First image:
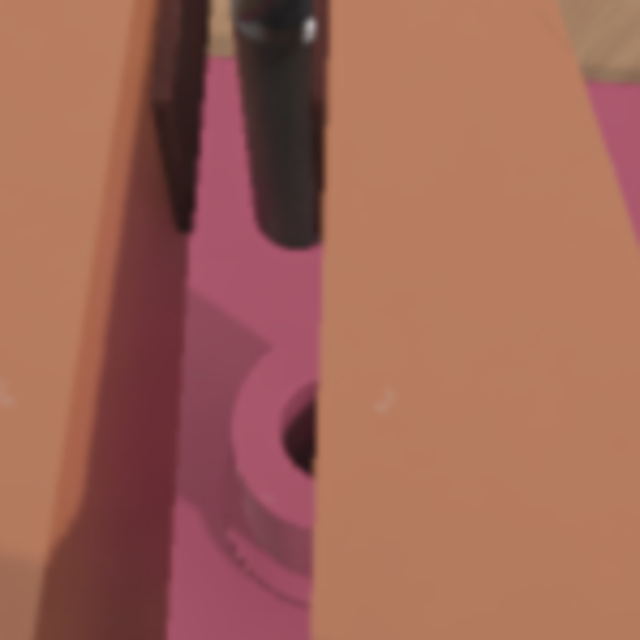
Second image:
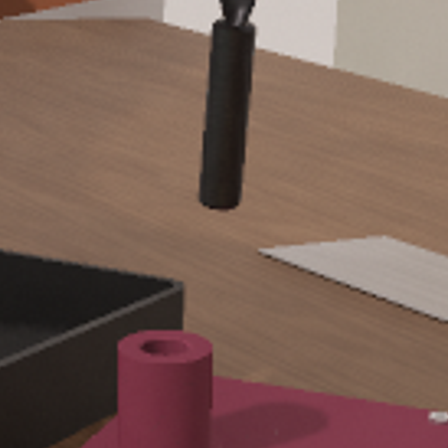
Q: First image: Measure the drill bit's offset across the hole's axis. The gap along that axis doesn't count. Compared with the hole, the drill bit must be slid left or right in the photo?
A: Right

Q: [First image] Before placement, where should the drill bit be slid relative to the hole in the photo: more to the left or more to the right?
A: It should be slid more to the right.

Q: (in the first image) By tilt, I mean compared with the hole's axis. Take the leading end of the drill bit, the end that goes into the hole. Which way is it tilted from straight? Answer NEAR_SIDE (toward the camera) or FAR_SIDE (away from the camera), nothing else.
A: NEAR_SIDE

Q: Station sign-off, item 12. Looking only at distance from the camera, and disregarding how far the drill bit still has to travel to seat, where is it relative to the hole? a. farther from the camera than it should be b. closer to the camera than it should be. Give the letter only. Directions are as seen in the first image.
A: a

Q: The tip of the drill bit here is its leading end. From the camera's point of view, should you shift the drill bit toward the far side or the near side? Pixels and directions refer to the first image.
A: The near side

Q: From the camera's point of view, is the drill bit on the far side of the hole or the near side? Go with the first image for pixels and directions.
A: The far side
